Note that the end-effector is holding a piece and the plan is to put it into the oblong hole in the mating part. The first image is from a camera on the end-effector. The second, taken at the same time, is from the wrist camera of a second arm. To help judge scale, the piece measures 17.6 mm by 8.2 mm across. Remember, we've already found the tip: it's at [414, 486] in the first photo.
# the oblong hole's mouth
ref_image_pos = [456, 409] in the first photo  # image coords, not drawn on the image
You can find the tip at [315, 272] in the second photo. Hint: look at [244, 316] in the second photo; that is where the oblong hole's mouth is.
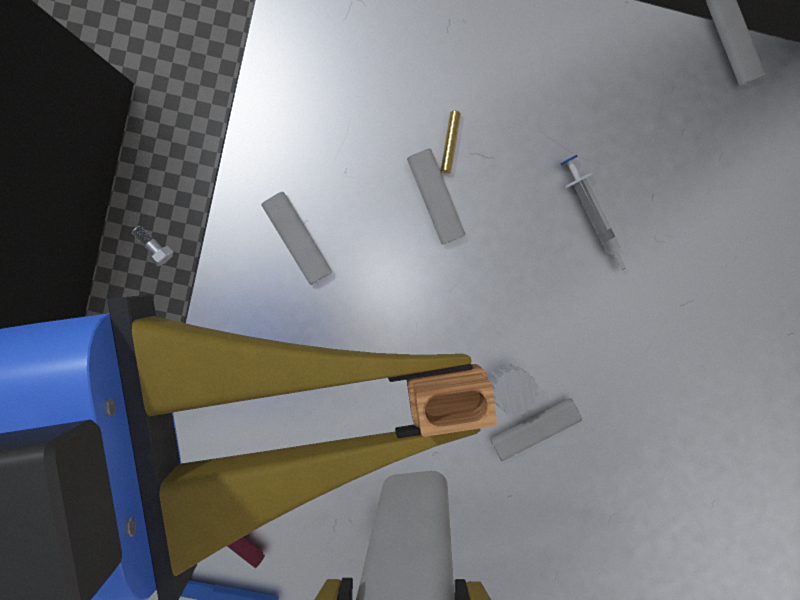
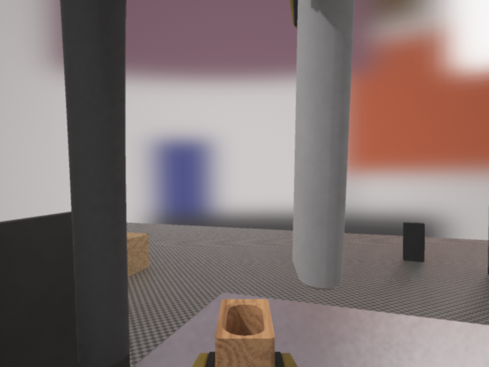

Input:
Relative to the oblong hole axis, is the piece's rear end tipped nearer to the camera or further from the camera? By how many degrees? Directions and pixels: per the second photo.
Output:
Nearer, 6°
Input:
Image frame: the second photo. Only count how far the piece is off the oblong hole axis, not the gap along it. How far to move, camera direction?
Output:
14.4 mm away from the camera.
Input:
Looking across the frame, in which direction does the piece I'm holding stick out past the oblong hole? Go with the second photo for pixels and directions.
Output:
To the right.
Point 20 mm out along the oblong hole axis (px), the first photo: [468, 428]
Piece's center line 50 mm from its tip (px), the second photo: [323, 17]
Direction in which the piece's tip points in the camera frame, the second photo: [0.00, 0.99, 0.15]
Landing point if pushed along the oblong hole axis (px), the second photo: [314, 348]
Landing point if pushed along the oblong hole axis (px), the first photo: [410, 465]
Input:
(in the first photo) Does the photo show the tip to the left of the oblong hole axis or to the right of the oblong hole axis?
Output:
Left
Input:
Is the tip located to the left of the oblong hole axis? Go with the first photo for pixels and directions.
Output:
Yes
